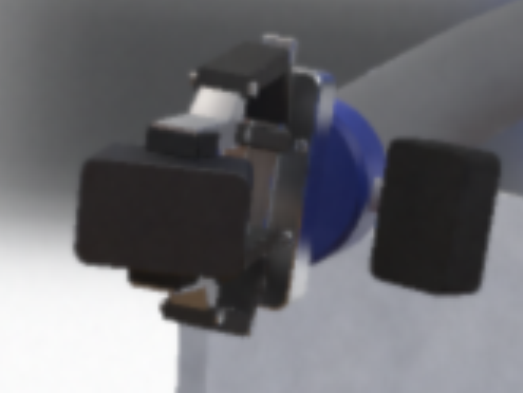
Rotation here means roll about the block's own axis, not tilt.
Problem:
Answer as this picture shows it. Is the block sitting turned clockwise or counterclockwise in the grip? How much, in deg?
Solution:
2 degrees counterclockwise

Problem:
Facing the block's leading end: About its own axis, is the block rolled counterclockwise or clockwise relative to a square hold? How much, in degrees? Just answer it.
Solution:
2 degrees counterclockwise

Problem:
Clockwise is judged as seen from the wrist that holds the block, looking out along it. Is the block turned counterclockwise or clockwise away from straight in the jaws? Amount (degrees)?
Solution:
2 degrees clockwise
